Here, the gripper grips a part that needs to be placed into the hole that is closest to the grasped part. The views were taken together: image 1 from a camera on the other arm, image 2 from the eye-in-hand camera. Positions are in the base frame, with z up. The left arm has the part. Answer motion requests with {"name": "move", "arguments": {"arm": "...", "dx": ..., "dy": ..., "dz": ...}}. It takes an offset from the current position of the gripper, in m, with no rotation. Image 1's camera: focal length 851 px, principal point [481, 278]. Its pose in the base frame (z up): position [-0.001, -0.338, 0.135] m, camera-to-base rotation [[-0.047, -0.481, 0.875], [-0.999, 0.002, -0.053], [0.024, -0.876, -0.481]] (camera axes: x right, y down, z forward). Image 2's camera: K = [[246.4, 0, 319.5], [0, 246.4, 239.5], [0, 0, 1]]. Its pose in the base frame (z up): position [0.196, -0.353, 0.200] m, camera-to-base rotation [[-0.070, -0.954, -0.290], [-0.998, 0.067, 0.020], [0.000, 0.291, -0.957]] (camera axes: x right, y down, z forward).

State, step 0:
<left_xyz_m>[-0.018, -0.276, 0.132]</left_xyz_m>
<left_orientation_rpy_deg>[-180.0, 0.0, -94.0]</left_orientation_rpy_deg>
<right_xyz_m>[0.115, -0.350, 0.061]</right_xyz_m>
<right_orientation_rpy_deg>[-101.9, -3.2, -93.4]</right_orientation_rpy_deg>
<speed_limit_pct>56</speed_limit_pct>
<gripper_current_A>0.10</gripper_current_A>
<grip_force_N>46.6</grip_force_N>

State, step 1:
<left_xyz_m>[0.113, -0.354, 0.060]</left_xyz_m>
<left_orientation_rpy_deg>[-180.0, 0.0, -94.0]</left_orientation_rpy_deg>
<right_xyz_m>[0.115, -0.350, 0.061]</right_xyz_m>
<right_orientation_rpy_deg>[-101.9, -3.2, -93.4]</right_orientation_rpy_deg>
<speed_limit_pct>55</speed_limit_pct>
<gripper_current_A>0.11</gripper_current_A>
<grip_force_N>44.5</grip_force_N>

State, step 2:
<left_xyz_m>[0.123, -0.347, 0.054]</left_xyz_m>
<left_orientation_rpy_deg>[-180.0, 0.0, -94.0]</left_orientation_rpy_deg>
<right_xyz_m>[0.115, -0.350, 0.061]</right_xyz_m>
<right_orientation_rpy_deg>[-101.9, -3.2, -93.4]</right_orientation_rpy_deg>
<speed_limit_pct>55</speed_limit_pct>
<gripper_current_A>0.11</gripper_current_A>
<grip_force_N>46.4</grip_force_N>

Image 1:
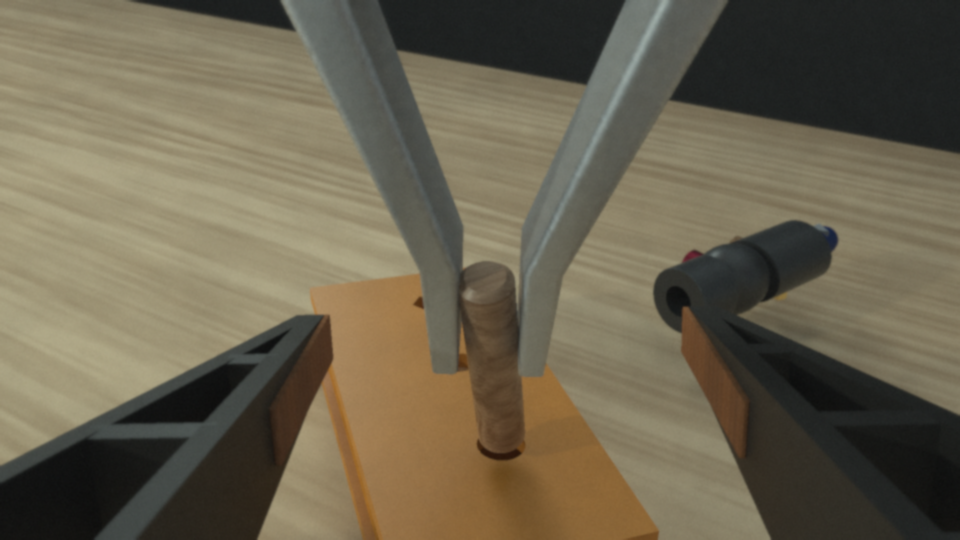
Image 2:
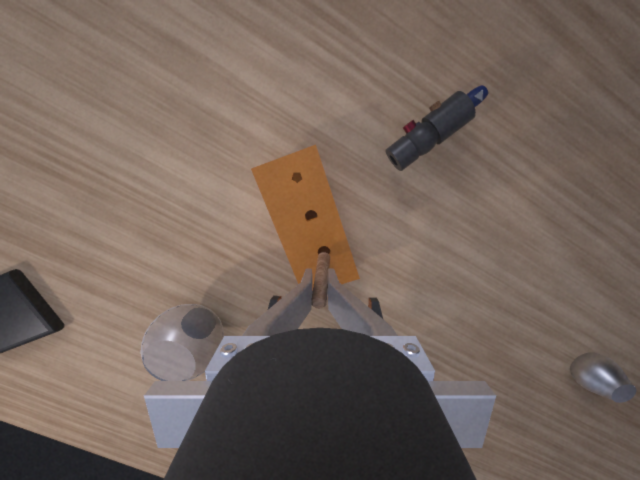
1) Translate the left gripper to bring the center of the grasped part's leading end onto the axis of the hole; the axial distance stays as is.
{"name": "move", "arguments": {"arm": "left", "dx": 0.002, "dy": 0.000, "dz": 0.000}}

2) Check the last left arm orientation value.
[-180.0, 0.0, -94.0]

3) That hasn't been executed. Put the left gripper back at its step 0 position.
{"name": "move", "arguments": {"arm": "left", "dx": -0.141, "dy": 0.071, "dz": 0.078}}
